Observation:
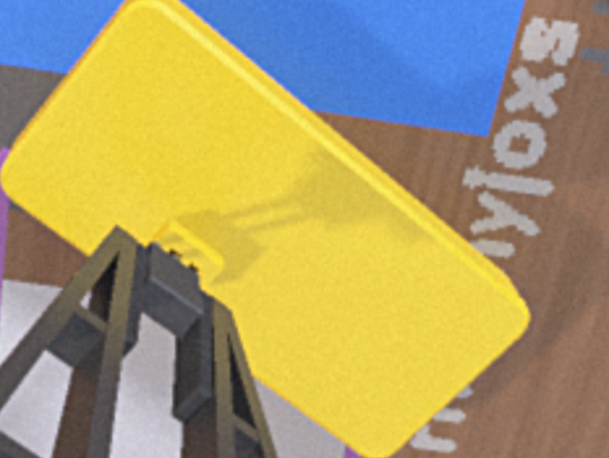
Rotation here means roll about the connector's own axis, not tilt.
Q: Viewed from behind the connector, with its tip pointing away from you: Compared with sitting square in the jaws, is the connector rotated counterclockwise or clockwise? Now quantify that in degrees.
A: counterclockwise, 2°
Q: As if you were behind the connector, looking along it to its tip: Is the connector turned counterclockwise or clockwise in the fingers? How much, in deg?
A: counterclockwise, 2°
